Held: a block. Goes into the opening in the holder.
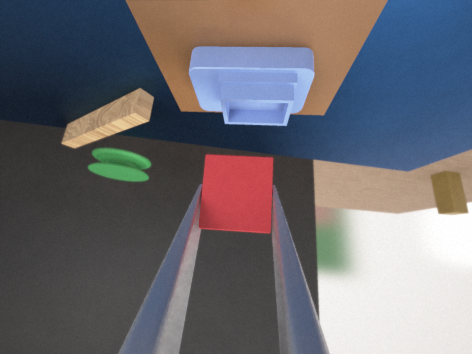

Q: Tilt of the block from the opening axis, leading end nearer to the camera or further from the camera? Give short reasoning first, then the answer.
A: If it were straight, the block would be seen about 69° from end-on
It's seen about 74° from end-on
Its tail end leans 74 - 69 = 5° further from the camera, so its leading end points nearer to the camera
=> nearer
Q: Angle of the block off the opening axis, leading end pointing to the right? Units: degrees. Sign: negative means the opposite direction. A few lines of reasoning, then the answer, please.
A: Leading end at (240, 160)
30 mm back along its center line: (237, 206)
If it were straight, that would be at (237, 206)
The difference has a component of 0.2 px to the left
At about 1.6 px/mm, that's 0.2 / 1.6 = 0.1 mm
Its tail end leans asin(0.1 / 30) = 0° that way
=> 0
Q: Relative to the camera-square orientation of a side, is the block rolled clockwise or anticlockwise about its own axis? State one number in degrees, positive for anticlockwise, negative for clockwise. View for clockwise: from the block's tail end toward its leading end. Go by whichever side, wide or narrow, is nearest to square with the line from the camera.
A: +4
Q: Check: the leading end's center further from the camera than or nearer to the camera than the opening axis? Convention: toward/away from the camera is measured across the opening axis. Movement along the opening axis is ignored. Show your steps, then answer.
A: Leading end at (240, 160), opening at (256, 113)
Gap along the axis ≈ 39.0 mm
Pushed straight in, it lands at (243, 109)
Its miss has a component of 3.2 px nearer to the camera
Scale that way ≈ 0.81 px/mm
Offset = 3.2 / 0.81 = 4.0 mm
=> nearer
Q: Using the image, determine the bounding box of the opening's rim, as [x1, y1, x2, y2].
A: [224, 101, 288, 123]
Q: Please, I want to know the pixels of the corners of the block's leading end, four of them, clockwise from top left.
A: (207, 154), (271, 157), (268, 166), (213, 164)
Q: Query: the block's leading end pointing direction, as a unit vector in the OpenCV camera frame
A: [0.06, -0.98, 0.21]
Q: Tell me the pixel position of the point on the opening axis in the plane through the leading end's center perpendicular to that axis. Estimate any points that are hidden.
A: (253, 163)
